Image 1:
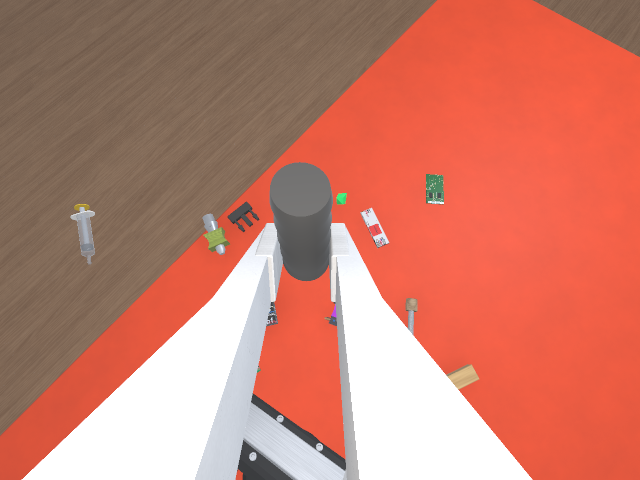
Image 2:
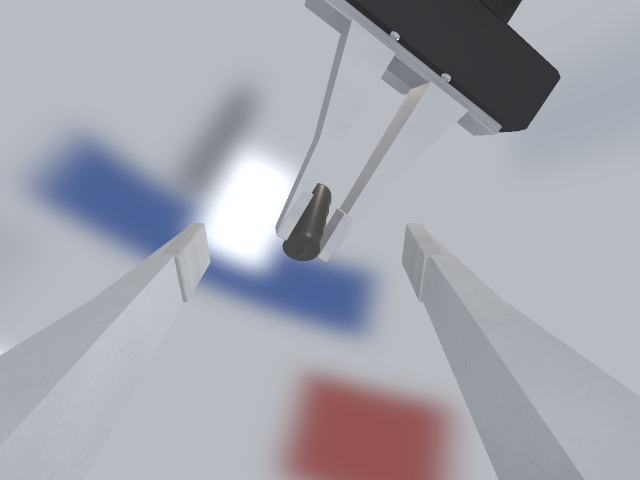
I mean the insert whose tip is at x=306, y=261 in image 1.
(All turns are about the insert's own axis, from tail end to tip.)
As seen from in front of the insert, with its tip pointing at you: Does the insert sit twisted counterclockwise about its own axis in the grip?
no
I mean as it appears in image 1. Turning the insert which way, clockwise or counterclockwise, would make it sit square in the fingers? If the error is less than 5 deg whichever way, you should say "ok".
clockwise
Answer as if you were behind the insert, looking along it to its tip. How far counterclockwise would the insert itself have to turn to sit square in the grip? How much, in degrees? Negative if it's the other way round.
-11.4
